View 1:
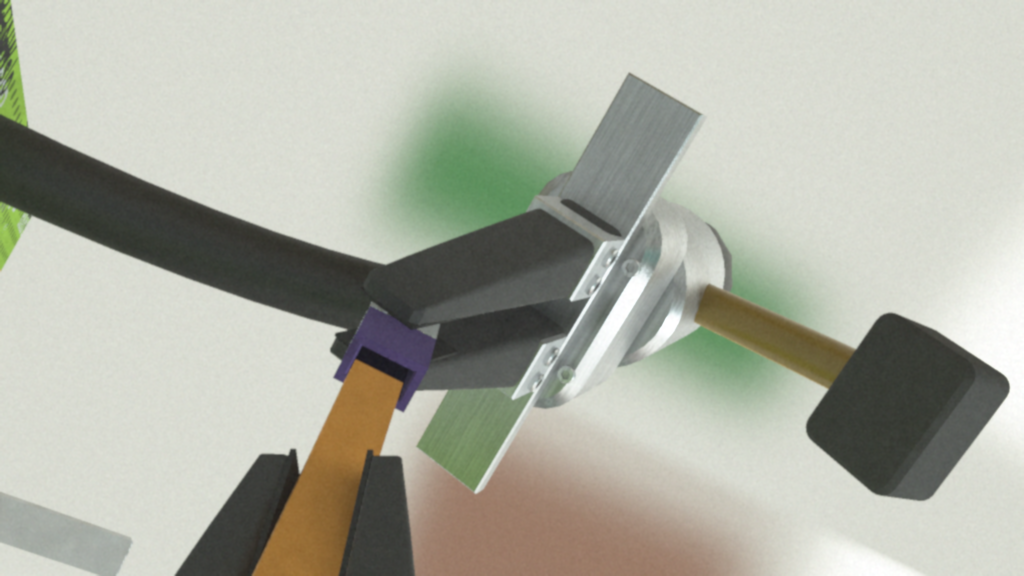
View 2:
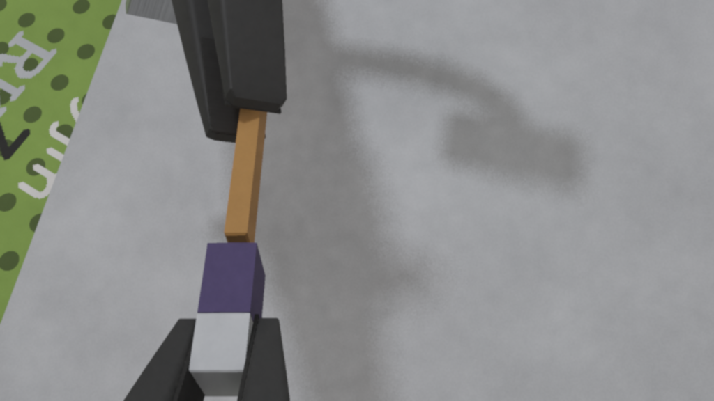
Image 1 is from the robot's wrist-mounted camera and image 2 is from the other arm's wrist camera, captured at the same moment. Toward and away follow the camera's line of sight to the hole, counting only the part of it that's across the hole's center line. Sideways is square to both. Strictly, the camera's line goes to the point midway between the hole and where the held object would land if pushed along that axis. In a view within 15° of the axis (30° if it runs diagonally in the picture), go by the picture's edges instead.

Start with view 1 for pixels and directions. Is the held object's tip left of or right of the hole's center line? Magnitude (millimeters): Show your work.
Leading end at [373, 381], hole at [380, 373]
Gap along the axis ≈ 3.5 mm
Pushed straight in, it lands at [377, 372]
Its miss has a component of 3.3 px left
Scale that way ≈ 6.22 px/mm
Offset = 3.3 / 6.22 = 0.5 mm
Answer: Left, 0.5 mm

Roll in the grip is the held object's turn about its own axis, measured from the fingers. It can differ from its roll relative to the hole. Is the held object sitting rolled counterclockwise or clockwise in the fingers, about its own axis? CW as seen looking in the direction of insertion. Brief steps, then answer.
Across its leading end, its midline runs from [352, 370] to [394, 391]
Square in the fingers, that would run from [350, 381] to [397, 381]
So it's rolled about 28° clockwise
Answer: Clockwise

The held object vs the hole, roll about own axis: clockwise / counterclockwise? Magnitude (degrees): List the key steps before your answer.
Across its leading end, its midline runs from [352, 370] to [394, 391]
Matched to the hole, that would run from [352, 370] to [394, 391]
So it's rolled about 0°
Answer: 0°
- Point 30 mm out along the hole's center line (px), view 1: [346, 461]
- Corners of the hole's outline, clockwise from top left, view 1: [361, 346], [414, 372], [399, 399], [346, 374]
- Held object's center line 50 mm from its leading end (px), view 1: [300, 565]
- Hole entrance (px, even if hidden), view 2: [237, 259]
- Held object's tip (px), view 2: [238, 245]
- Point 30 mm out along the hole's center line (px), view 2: [251, 138]
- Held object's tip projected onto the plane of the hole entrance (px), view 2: [236, 261]
